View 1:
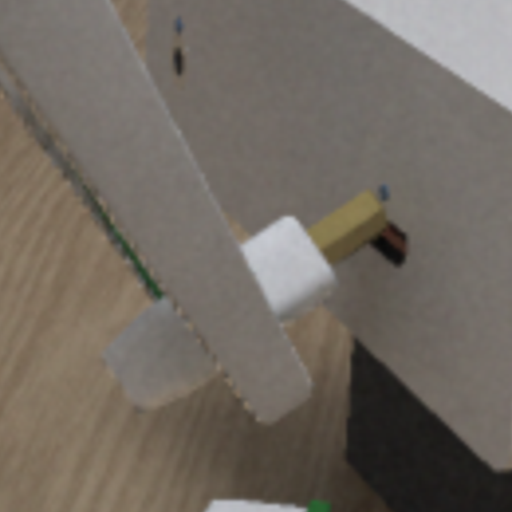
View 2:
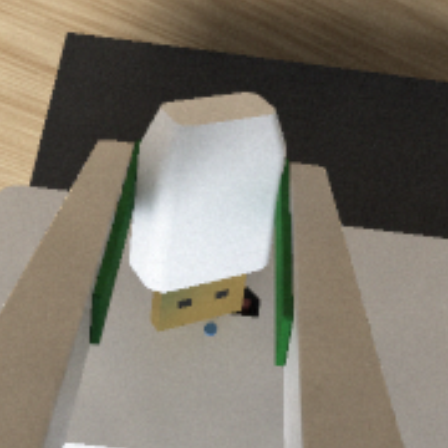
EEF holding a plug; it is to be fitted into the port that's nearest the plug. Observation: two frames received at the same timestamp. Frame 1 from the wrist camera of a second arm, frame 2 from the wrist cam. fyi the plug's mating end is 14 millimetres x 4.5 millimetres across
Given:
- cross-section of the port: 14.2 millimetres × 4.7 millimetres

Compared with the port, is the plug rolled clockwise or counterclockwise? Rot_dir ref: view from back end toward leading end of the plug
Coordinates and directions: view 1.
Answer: Counterclockwise
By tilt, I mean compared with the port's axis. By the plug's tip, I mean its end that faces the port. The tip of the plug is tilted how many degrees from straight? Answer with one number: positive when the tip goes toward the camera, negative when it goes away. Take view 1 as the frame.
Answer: +12°
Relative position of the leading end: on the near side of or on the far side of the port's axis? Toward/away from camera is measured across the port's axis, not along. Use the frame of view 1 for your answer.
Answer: Near side
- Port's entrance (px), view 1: (382, 235)
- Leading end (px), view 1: (375, 213)
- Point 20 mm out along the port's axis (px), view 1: (216, 246)
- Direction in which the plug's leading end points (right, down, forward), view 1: [0.79, -0.57, 0.22]
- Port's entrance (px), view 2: (214, 297)
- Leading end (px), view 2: (193, 313)
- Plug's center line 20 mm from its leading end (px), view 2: (207, 199)
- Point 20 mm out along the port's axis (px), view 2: (224, 243)
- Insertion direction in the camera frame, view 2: [-0.10, 0.56, 0.82]
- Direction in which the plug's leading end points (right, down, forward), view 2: [-0.12, 0.91, 0.40]
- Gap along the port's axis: 0.23 cm
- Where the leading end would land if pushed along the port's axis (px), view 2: (192, 318)
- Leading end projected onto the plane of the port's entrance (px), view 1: (394, 211)
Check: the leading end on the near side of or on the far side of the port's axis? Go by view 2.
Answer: Near side
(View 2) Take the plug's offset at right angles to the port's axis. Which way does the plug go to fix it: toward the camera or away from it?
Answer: Away from the camera, 4.0 mm.
